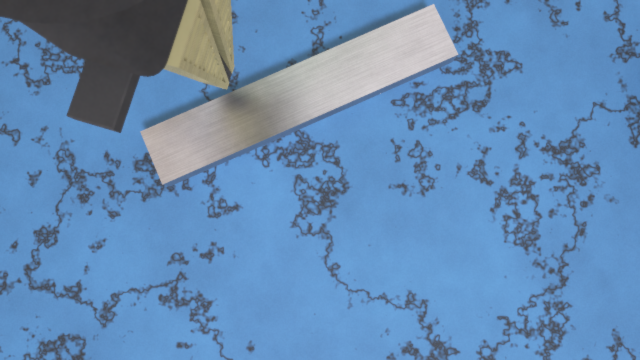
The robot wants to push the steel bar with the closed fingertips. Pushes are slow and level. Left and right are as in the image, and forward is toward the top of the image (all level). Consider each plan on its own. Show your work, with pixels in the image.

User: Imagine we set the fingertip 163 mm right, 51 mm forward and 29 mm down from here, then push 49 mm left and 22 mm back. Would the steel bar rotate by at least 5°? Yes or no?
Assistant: Center of mass: (300, 95)
Path: (509, 3) to (425, 40)
The line of the push goes through the center of mass.
That leaves almost no lever to turn it.
Answer: No

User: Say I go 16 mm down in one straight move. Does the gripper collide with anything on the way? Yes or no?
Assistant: Path of the gripper's tip: (216, 74) to (223, 83)
Height above the table: 37 mm to 22 mm
Nothing is in the way.
Answer: No

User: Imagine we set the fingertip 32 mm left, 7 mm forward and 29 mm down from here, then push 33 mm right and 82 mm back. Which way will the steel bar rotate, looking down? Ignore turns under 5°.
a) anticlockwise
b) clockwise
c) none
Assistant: Center of mass: (300, 95)
Path: (172, 77) to (227, 220)
Looking along the push, its line passes 65 mm right of the center of mass.
Pushing on the right turns it counterclockwise.
Answer: a

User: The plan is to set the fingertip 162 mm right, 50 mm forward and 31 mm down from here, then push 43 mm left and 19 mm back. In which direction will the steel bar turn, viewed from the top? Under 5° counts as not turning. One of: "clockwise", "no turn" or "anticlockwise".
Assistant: Center of mass: (300, 95)
Path: (505, 6) to (432, 38)
The line of the push goes through the center of mass.
That leaves almost no lever to turn it.
Answer: no turn

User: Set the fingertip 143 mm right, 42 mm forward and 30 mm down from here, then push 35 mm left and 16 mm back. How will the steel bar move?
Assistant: Center of mass: (300, 95)
Path: (473, 20) to (413, 46)
The line of the push goes through the center of mass.
That leaves almost no lever to turn it.
Answer: It slides along with almost no turn.

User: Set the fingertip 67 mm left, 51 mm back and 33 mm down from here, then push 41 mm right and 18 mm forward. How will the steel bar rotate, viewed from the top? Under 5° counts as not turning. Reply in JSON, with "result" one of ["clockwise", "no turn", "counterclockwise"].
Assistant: Center of mass: (300, 95)
Path: (109, 179) to (181, 148)
The line of the push goes through the center of mass.
That leaves almost no lever to turn it.
Answer: {"result": "no turn"}
